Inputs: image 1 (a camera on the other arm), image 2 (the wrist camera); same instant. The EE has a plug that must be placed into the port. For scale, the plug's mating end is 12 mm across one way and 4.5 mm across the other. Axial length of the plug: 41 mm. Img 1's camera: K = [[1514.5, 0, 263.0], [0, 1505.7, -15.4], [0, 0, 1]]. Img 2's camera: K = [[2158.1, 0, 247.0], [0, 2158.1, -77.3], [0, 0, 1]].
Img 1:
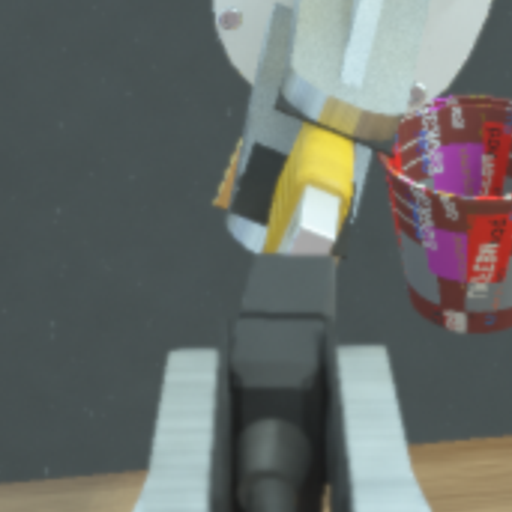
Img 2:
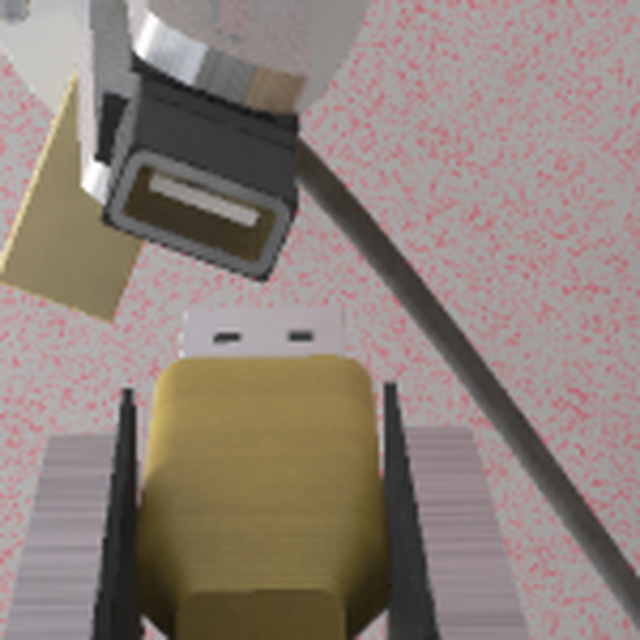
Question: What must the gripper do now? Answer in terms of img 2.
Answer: Twist the plug 22.8 degrees clockwise, as seen from its rear end. Shift the plug 5.4 mm left. Then slide it straight in.
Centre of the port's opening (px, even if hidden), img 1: [295, 326]
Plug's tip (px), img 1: [298, 274]
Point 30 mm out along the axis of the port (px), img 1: [314, 212]
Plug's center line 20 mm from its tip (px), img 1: [309, 207]
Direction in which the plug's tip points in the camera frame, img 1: [-0.09, 0.25, -0.96]
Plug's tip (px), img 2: [265, 334]
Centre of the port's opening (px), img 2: [199, 213]
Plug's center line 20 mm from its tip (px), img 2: [263, 455]
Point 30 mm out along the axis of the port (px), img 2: [190, 362]
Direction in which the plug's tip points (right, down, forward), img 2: [0.01, -0.21, 0.98]
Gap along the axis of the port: 23.9 mm
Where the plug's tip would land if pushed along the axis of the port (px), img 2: [263, 219]
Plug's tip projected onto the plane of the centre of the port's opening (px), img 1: [281, 373]
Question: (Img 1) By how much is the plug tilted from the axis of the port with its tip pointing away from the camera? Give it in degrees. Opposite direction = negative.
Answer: 0.9
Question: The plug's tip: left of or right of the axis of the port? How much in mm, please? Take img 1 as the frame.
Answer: 0.6 mm left
